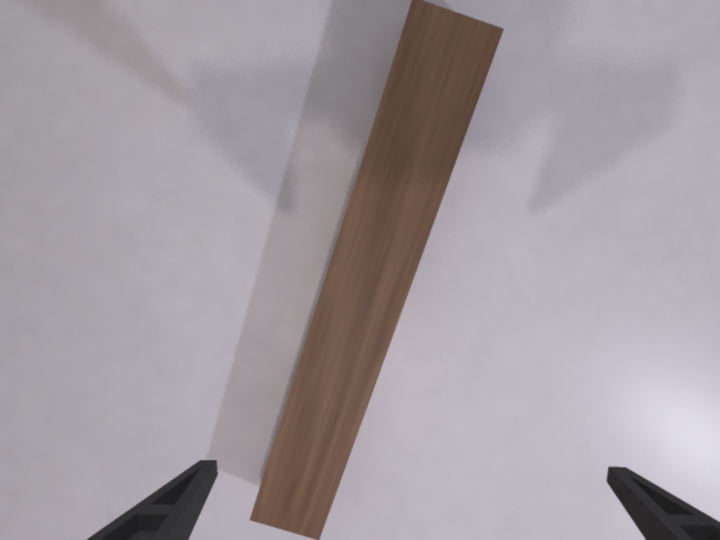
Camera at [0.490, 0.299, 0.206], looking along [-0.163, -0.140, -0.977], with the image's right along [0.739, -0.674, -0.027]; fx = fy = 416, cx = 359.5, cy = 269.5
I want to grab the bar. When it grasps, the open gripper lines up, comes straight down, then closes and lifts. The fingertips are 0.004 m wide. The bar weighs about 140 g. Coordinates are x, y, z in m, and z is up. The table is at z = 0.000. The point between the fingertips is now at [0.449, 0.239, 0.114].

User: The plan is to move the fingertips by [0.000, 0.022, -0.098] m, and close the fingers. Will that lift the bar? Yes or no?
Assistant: Yes

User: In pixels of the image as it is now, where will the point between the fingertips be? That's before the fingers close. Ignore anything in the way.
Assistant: [360, 297]
